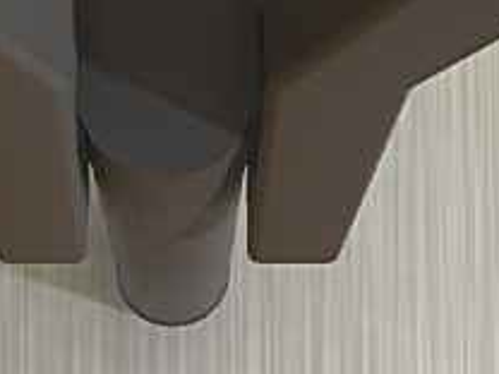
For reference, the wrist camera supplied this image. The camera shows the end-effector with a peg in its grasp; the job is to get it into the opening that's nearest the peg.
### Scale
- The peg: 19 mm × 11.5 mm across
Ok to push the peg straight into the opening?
Yes. It's lined up and straight, so slide it straight in.
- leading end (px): (173, 230)
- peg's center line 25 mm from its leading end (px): (170, 164)
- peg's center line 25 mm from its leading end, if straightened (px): (174, 164)
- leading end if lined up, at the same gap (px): (173, 231)
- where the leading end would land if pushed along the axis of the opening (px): (173, 234)
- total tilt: 0.7°
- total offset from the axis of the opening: 0 mm
